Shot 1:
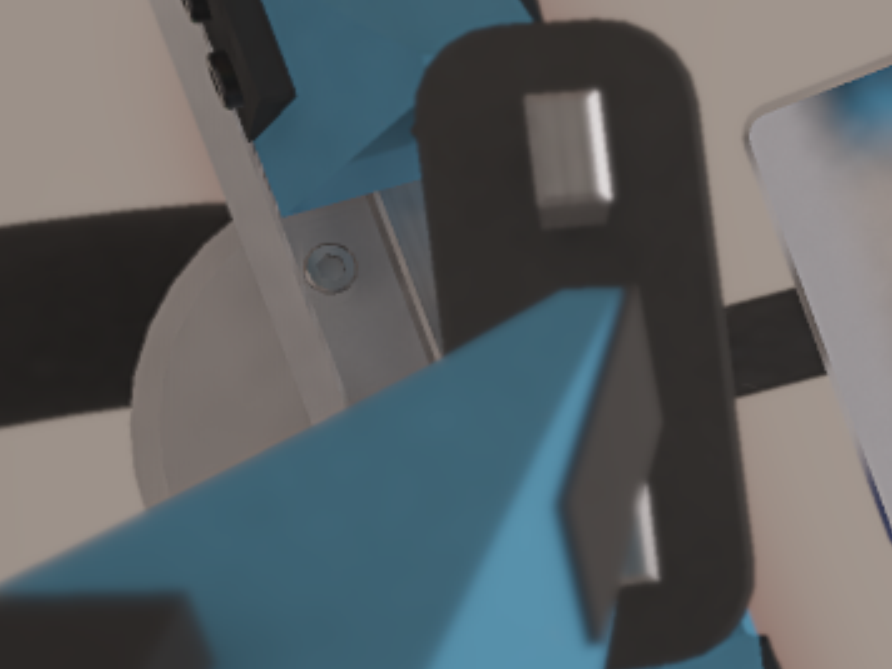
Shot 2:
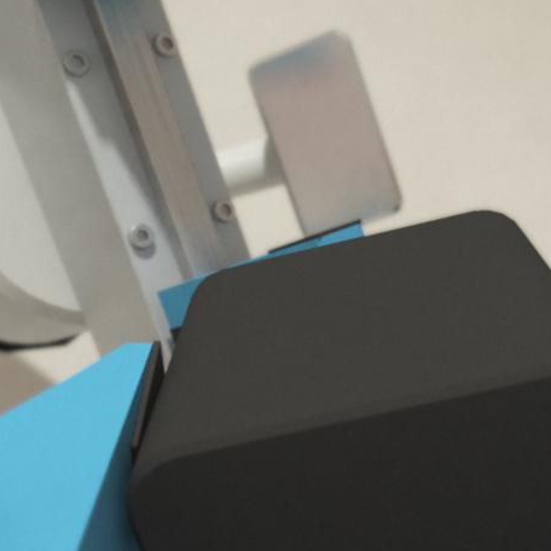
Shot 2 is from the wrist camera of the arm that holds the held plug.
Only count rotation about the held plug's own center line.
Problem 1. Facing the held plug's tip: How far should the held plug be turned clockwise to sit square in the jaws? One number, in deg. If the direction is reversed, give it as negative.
-12.8
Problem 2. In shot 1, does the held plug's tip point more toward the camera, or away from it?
Toward
